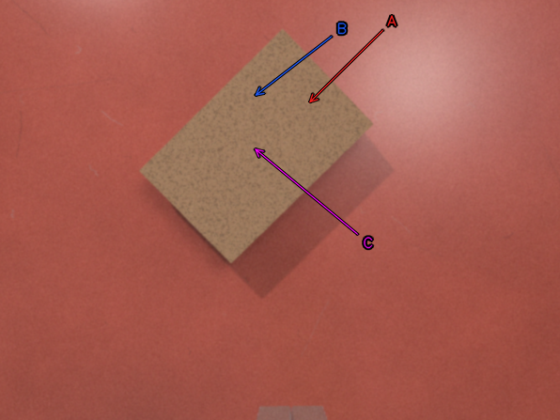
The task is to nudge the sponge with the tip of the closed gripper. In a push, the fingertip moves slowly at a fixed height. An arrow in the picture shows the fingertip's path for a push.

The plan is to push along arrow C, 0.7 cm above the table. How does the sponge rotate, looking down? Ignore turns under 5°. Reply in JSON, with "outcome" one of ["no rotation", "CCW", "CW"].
{"outcome": "no rotation"}
